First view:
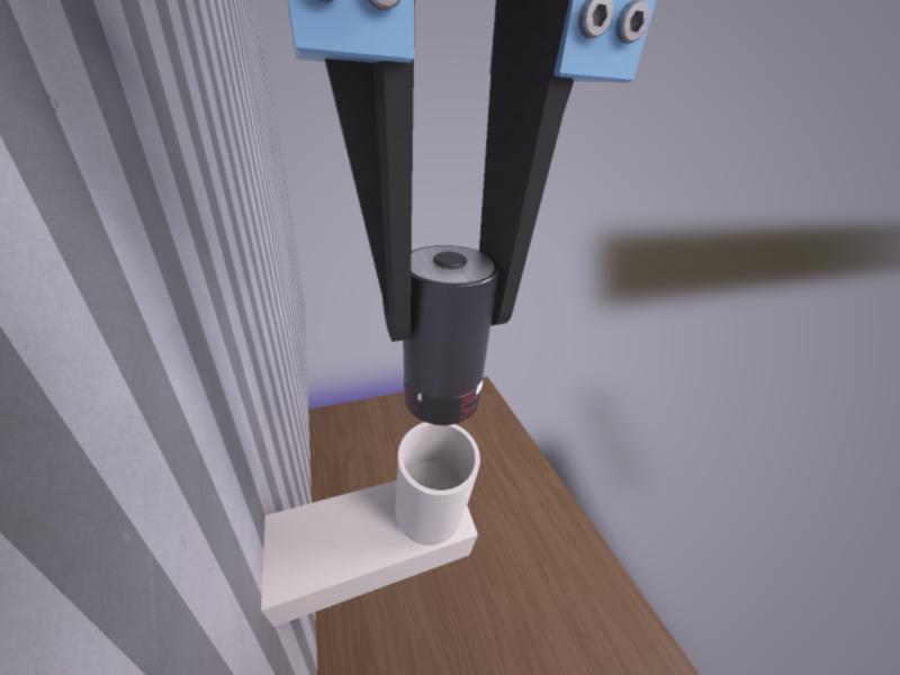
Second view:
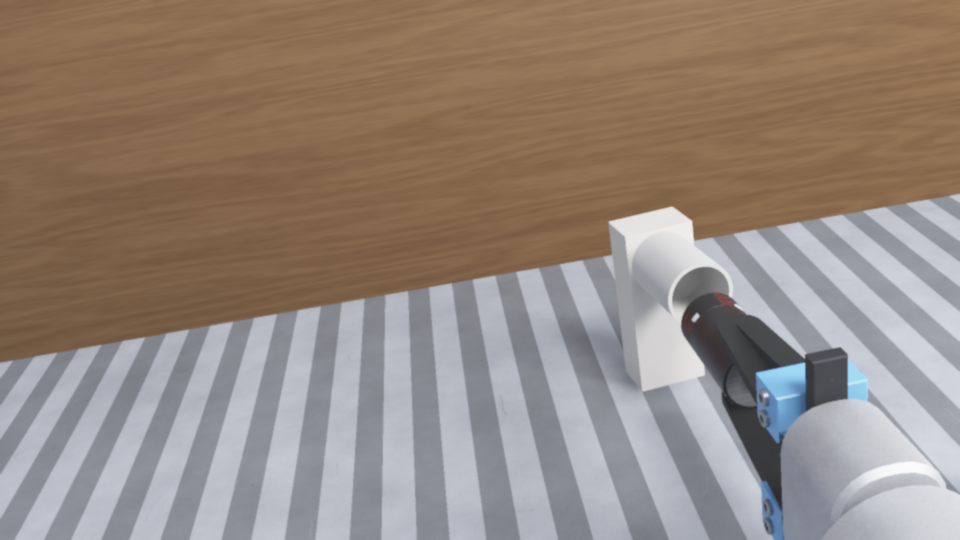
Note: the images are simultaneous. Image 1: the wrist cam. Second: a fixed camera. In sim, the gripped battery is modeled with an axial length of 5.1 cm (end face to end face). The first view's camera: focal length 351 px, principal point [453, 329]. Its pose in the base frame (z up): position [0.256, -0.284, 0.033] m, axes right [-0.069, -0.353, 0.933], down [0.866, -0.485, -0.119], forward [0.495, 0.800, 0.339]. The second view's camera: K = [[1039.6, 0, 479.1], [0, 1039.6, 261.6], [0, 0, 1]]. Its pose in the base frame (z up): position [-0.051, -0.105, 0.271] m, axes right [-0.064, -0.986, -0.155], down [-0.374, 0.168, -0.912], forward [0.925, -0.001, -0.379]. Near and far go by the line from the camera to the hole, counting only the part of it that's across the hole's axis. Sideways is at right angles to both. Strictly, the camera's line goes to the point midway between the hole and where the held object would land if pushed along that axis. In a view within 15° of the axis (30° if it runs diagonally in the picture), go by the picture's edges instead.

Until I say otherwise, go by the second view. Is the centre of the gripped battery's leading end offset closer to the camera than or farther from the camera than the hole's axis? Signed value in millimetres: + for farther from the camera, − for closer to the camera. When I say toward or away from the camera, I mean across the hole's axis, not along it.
-5
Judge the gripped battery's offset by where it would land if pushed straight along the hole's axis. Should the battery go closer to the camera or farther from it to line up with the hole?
Farther
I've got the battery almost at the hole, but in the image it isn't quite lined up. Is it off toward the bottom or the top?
bottom
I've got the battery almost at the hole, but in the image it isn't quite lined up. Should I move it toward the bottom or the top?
top
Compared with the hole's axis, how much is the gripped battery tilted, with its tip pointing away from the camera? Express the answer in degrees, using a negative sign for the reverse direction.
+1.6
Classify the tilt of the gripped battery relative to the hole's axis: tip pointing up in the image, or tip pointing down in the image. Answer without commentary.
up
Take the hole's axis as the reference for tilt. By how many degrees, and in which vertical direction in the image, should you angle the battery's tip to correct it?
5.6° down
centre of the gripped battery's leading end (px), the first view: [442, 396]
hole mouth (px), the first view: [439, 454]
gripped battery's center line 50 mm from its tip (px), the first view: [450, 262]
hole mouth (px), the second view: [700, 295]
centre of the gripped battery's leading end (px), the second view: [710, 320]
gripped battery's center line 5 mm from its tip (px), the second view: [714, 325]
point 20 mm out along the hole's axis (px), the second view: [720, 312]
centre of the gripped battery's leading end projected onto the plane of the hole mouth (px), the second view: [685, 297]
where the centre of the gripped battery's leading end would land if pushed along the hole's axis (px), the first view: [435, 438]
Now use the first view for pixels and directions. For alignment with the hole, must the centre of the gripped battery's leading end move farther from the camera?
no
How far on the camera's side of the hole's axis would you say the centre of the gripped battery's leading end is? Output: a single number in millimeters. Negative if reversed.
-7
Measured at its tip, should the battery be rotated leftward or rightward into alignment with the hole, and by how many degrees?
Leftward, 4.4°
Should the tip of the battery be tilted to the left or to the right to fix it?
The tip should be tilted to the left.
